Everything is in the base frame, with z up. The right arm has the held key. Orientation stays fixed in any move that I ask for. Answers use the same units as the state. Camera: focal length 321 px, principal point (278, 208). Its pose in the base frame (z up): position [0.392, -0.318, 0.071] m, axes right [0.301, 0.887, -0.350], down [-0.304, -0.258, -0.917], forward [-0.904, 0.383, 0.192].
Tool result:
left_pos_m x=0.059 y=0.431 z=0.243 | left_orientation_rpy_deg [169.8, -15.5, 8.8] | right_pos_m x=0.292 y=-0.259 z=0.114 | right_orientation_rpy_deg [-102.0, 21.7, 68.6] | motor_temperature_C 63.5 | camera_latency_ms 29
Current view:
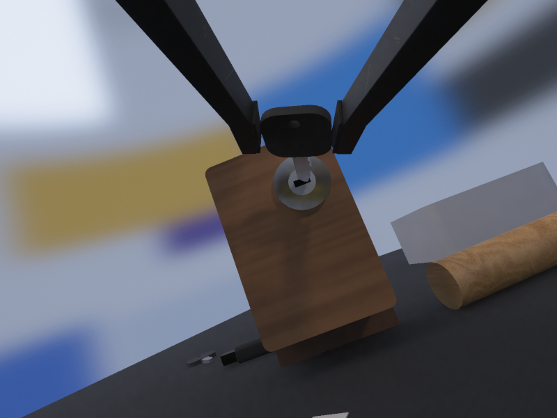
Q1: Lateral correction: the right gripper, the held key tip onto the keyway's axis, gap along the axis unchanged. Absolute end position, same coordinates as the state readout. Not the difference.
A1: x=0.291 y=-0.261 z=0.114
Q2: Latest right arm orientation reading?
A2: [-102.0, 21.7, 68.6]
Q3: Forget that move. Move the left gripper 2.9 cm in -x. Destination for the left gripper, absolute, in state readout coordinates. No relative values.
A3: x=0.030 y=0.431 z=0.243
